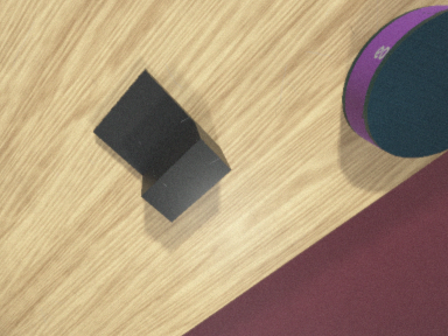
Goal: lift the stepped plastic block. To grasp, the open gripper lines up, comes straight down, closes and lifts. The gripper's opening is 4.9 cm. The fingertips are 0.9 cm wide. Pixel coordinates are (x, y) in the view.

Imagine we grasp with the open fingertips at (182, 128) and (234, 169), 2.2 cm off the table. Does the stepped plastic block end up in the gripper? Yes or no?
Yes
